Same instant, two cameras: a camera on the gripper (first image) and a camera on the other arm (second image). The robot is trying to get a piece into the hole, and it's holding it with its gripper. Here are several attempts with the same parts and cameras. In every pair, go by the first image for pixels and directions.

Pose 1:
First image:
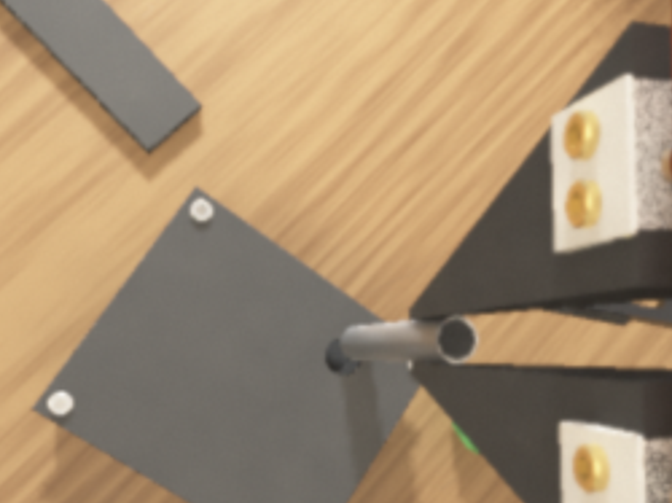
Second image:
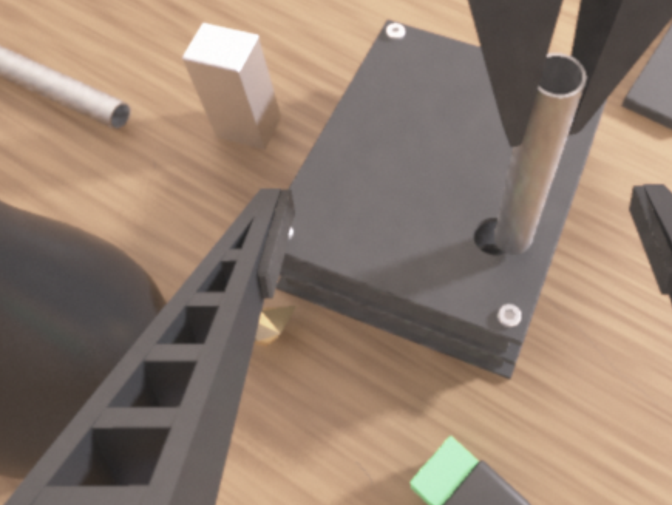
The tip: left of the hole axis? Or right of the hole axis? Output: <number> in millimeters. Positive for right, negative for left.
3.2

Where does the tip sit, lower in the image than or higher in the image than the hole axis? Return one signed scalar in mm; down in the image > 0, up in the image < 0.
-4.1

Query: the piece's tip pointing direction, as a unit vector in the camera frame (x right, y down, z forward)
[-0.37, 0.02, 0.93]

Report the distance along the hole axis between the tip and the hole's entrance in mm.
3.7 mm

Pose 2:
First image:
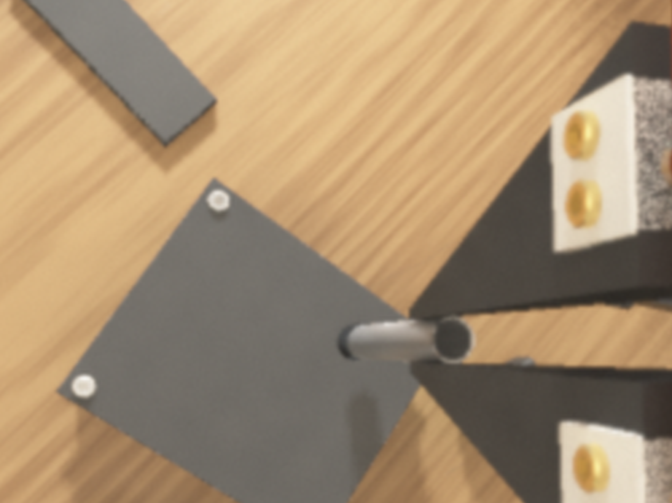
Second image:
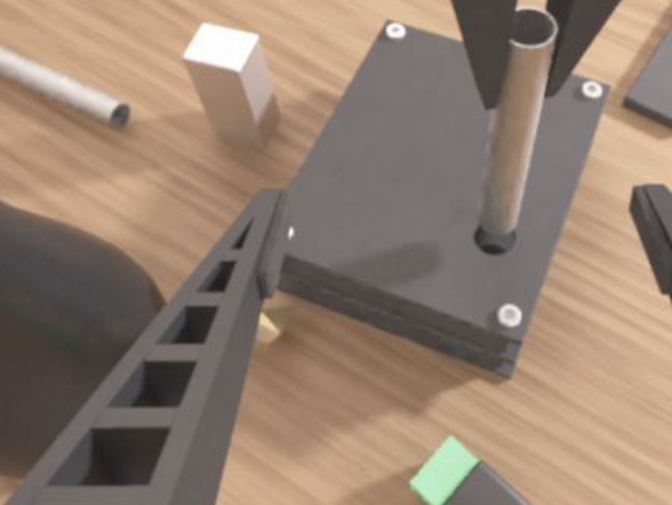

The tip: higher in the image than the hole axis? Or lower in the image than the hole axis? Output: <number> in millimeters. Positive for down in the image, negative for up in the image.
0.0

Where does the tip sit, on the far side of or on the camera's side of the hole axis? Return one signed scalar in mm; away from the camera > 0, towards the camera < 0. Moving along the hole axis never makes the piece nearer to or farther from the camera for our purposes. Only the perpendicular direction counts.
0.0

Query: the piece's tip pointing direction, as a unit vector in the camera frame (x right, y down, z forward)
[-0.33, 0.01, 0.94]

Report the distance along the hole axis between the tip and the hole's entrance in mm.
10.2 mm

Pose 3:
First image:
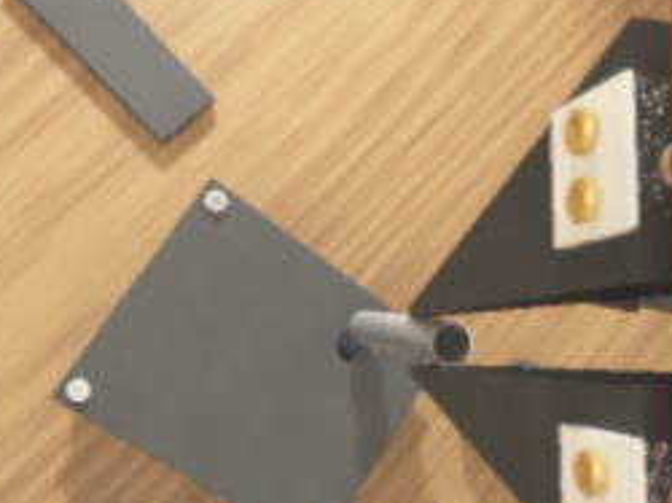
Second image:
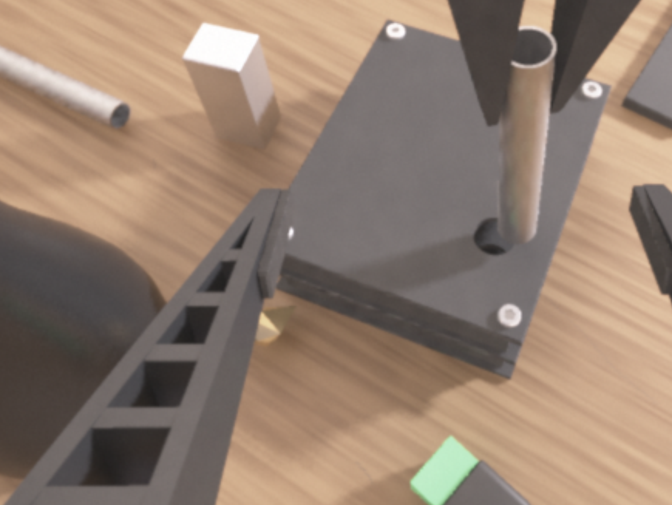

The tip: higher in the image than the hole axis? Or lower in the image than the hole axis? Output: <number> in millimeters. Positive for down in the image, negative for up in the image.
-5.3

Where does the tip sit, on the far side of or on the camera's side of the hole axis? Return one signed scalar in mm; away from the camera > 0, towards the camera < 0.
1.9

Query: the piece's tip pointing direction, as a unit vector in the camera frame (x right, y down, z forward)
[-0.32, -0.06, 0.95]

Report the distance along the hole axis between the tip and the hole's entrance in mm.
6.1 mm

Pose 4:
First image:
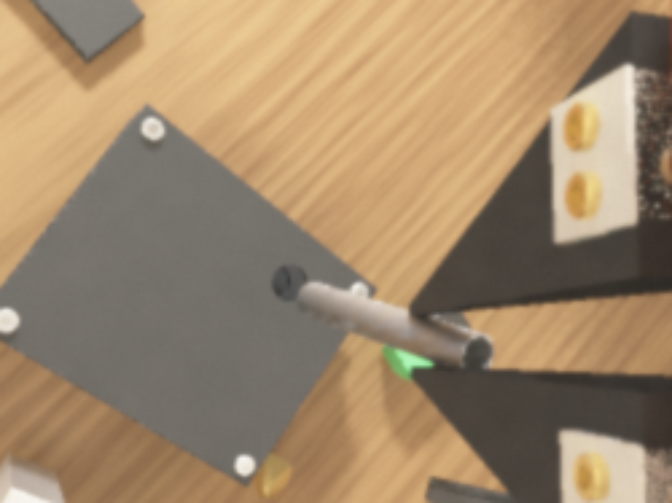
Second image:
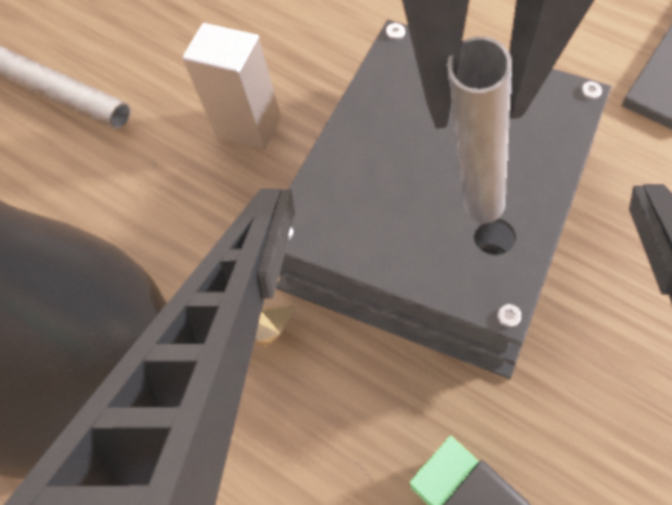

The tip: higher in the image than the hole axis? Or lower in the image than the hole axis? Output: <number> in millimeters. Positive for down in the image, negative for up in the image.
4.2

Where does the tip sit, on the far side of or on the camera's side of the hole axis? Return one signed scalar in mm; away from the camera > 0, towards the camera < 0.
0.5

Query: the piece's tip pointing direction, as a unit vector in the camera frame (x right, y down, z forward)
[-0.61, -0.21, 0.76]

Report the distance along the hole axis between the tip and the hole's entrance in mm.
20.0 mm

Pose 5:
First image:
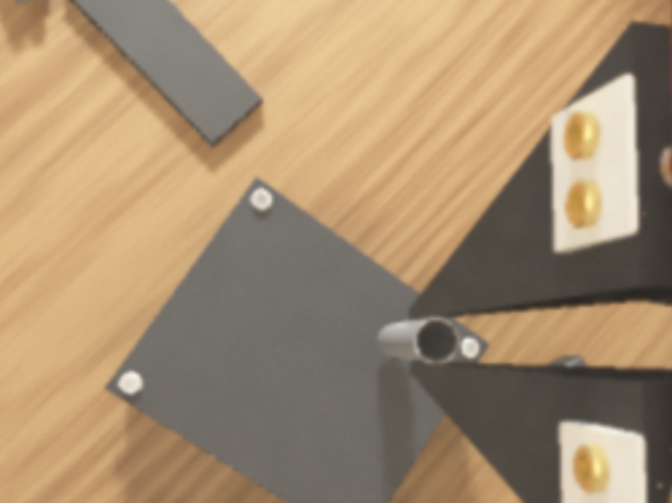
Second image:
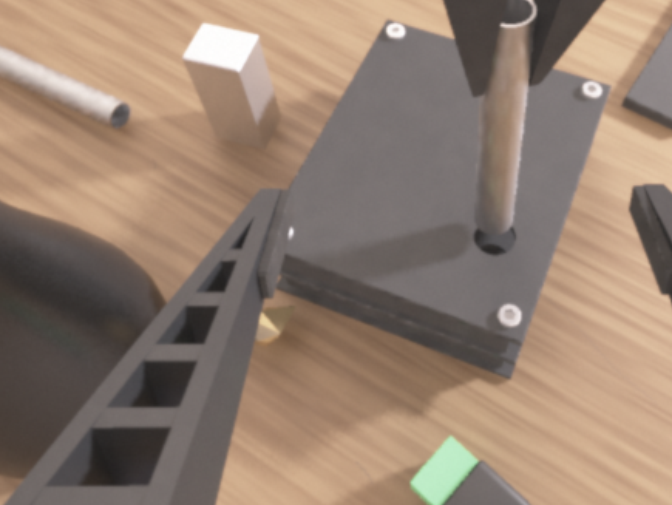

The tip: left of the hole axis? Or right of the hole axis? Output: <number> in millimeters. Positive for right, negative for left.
-2.5

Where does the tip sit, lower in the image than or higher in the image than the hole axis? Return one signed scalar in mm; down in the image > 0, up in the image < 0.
0.1

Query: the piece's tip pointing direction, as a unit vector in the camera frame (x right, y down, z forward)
[-0.15, 0.00, 0.99]

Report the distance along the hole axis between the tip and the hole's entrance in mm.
5.6 mm
